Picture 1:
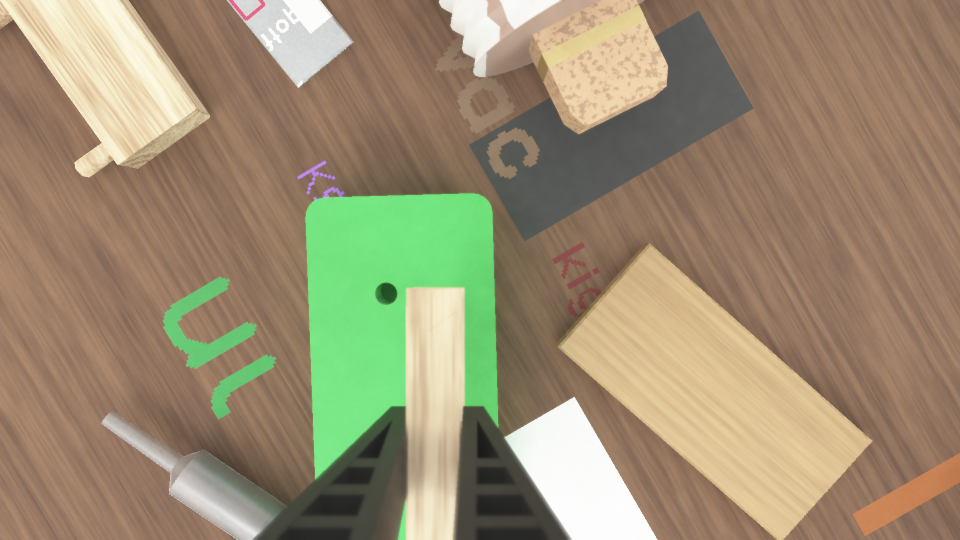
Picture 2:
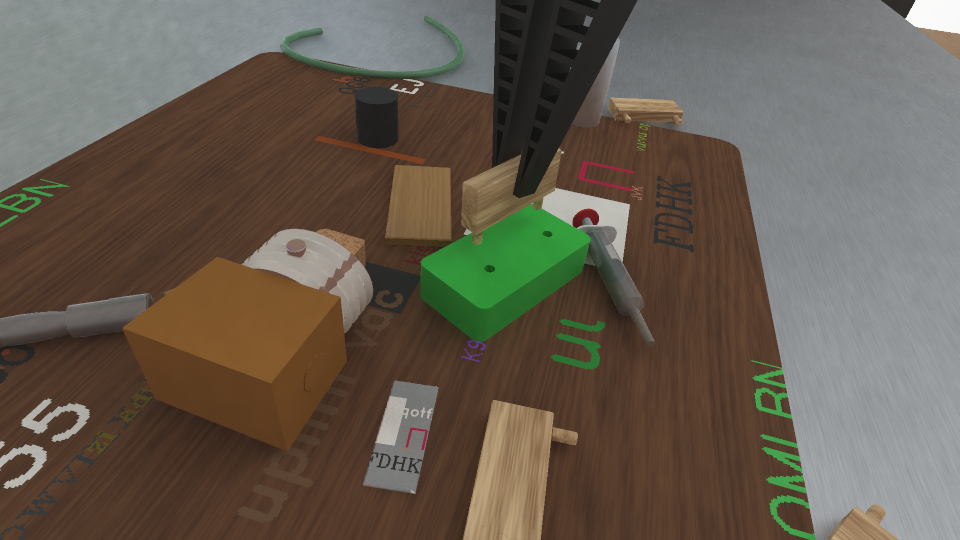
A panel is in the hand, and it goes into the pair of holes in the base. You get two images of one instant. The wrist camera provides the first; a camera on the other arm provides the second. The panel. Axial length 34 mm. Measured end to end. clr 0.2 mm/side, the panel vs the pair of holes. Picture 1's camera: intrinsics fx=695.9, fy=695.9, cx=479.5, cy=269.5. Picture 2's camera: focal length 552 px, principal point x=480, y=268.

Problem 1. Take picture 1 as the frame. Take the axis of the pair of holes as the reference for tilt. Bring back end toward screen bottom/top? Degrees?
Toward screen bottom, 3°
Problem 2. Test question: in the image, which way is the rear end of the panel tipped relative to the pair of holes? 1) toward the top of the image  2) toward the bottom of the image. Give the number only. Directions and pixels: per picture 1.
1
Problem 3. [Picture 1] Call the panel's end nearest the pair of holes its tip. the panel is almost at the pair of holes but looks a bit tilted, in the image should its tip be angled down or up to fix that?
its tip should be angled up.
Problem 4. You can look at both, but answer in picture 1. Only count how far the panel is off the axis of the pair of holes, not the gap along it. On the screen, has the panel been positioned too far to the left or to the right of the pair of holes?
It has been positioned too far to the right.
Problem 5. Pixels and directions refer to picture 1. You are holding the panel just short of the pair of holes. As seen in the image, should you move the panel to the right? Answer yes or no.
No
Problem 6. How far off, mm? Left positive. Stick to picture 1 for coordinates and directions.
-13.1 mm
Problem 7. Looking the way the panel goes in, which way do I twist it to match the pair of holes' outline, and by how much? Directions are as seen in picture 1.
Counterclockwise, 2°
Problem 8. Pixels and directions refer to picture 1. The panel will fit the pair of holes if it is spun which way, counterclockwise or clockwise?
counterclockwise
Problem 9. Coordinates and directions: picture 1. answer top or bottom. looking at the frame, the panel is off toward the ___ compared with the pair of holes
bottom
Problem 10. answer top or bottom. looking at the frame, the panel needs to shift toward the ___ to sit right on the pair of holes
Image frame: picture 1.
top
